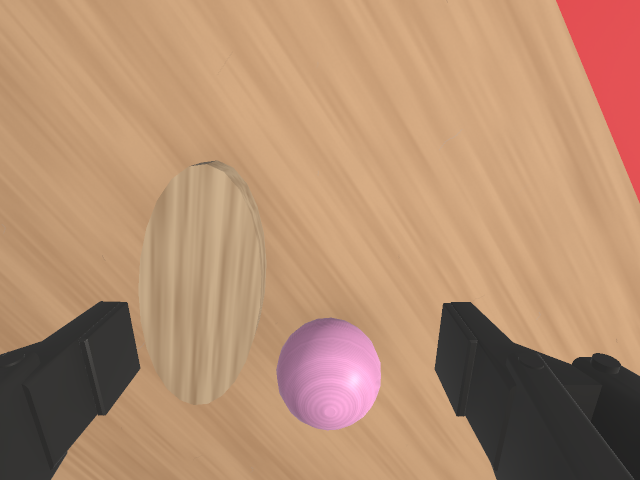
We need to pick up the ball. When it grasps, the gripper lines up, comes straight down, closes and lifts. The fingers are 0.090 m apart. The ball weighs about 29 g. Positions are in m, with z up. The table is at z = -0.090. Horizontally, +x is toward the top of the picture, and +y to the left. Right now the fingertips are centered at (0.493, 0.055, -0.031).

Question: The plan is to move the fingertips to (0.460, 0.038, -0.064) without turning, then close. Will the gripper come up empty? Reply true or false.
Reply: false
